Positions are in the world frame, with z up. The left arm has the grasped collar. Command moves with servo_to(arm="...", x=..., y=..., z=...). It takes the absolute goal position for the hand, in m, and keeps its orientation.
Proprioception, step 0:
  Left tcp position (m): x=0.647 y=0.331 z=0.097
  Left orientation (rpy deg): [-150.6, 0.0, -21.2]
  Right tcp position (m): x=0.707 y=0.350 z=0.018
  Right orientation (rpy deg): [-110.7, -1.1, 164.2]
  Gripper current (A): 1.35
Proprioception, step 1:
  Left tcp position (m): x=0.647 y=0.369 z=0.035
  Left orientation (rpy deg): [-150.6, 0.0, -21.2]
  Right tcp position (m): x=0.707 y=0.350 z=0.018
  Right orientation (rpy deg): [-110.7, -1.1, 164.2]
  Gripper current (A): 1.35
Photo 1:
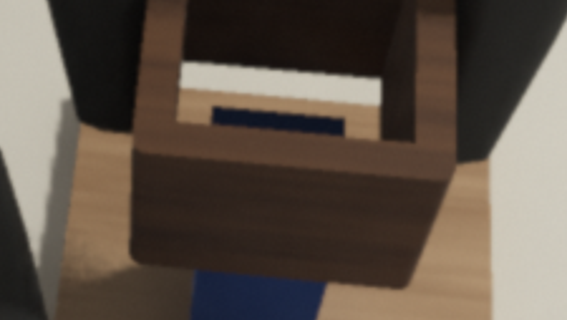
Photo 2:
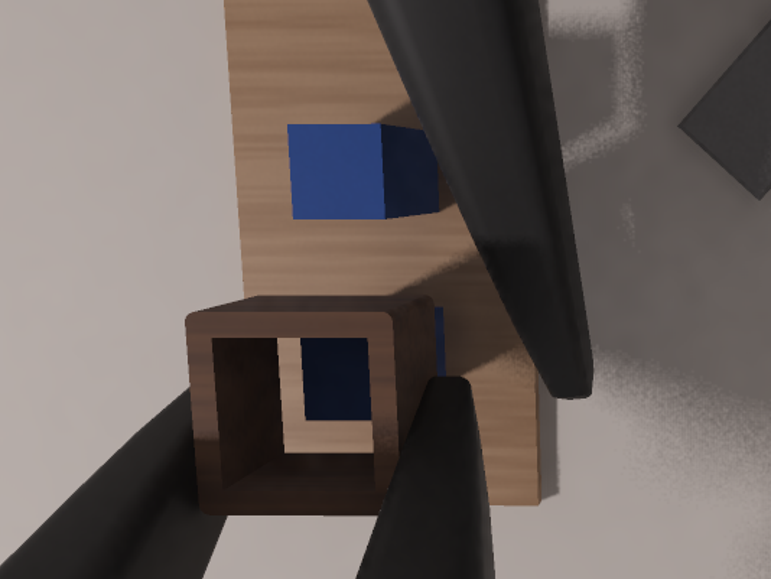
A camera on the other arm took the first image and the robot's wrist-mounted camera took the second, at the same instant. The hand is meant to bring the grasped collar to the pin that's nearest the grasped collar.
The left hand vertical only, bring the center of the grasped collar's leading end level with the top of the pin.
servo_to(arm="left", x=0.647, y=0.369, z=0.035)
